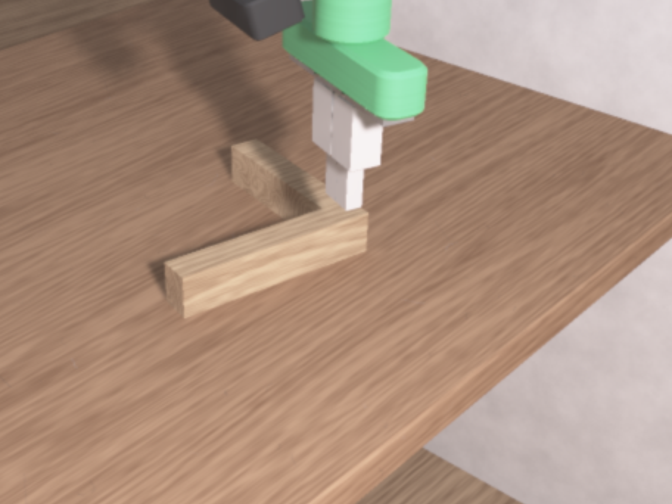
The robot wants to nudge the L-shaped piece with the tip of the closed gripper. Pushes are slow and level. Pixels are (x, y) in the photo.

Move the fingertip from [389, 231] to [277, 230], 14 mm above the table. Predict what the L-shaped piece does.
It slides, and turns clockwise by about 5° (seen from above).
